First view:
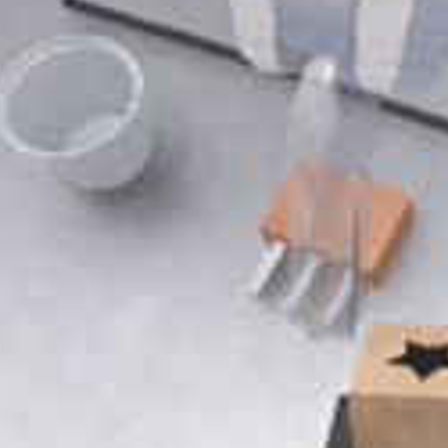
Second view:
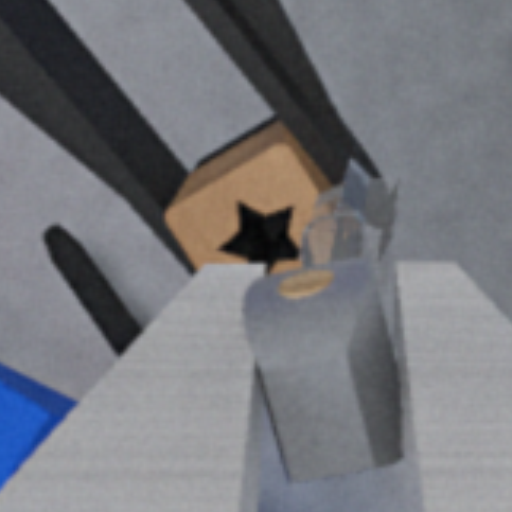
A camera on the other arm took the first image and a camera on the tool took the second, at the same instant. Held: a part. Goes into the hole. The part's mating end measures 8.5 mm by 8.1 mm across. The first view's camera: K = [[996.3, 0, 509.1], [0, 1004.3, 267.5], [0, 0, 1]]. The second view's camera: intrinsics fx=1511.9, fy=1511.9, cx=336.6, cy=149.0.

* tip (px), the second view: [361, 198]
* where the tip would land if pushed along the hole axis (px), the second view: [362, 191]
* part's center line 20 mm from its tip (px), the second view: [347, 269]
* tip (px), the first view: [326, 327]

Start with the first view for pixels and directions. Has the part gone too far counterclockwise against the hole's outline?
No

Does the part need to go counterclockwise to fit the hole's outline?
Yes
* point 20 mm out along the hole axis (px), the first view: [429, 192]

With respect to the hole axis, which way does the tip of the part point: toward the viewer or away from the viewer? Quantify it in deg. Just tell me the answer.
2 degrees toward

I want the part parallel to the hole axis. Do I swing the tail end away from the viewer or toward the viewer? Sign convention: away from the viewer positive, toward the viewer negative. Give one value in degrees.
-2
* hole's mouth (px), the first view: [426, 358]
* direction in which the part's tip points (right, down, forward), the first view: [-0.12, 0.92, 0.39]
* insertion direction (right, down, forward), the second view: [0.05, -0.21, 0.98]
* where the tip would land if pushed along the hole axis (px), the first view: [326, 348]
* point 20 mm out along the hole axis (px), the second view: [242, 299]
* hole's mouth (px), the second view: [263, 240]

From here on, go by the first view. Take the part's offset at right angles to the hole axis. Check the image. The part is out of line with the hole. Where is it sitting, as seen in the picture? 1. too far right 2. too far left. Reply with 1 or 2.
2

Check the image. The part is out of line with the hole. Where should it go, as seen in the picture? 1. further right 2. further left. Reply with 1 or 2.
1
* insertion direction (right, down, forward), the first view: [-0.05, 0.90, 0.43]
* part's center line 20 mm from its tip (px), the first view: [334, 156]

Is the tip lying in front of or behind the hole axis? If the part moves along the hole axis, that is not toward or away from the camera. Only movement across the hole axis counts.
behind

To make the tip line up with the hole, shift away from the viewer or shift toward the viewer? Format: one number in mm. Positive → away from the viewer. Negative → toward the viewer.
-3

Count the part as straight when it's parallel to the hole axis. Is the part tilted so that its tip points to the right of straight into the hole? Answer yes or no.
no

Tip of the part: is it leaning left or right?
Left.

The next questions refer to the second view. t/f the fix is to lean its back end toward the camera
true

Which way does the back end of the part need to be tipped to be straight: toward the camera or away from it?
The back end needs to be tipped toward the camera.

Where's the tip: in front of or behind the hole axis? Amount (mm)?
7 mm in front

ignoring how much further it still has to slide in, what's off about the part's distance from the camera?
it's too close
